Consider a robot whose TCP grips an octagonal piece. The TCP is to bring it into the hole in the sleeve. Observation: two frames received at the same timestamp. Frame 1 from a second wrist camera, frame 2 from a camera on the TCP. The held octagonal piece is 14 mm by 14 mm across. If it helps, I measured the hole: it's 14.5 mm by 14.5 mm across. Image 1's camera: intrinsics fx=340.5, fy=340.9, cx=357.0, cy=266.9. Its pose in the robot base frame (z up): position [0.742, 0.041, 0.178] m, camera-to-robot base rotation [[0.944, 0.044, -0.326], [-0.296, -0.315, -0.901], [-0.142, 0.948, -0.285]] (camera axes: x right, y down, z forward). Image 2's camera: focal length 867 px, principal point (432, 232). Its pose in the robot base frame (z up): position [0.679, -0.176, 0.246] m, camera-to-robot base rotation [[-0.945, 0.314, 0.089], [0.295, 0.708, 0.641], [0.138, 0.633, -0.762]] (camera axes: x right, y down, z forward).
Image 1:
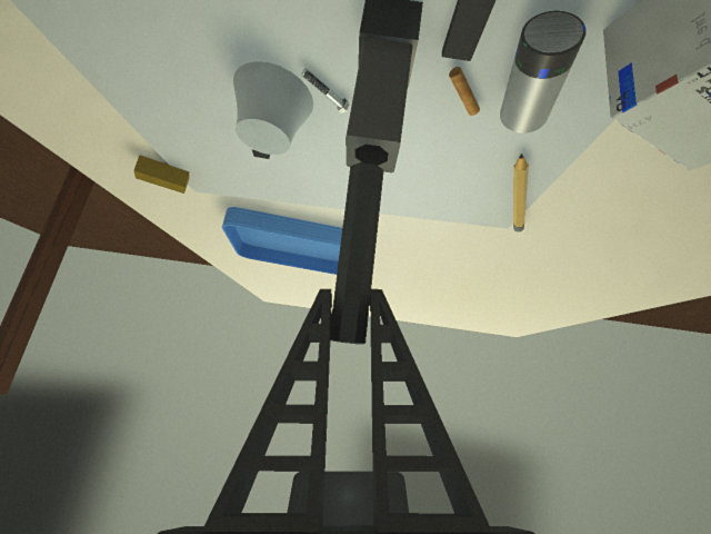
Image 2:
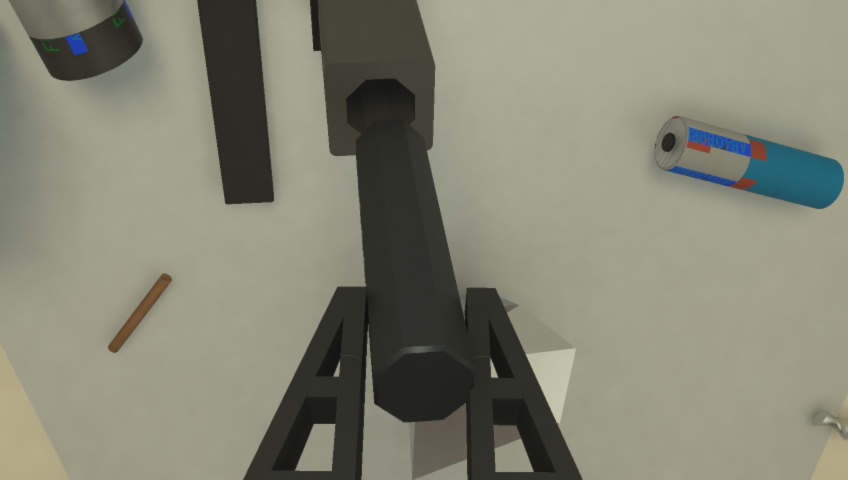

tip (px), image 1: (367, 170)
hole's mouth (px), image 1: (371, 155)
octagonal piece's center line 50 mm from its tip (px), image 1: (353, 288)
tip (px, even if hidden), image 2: (389, 150)
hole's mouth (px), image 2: (381, 109)
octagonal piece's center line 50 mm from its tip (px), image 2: (411, 296)
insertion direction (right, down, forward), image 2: [-0.14, -0.63, 0.76]
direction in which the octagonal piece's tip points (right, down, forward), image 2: [-0.11, -0.54, 0.83]
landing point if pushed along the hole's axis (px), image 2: (385, 124)
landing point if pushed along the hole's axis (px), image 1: (370, 149)
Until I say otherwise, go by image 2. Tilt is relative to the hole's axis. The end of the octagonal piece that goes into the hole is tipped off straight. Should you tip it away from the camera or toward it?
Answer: toward
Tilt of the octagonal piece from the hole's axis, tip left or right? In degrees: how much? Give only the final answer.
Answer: right, 1 degree
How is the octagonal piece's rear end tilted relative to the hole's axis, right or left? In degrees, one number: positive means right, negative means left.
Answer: -1
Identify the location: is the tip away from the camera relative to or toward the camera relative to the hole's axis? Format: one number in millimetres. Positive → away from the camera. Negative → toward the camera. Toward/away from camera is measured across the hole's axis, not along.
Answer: 3.8
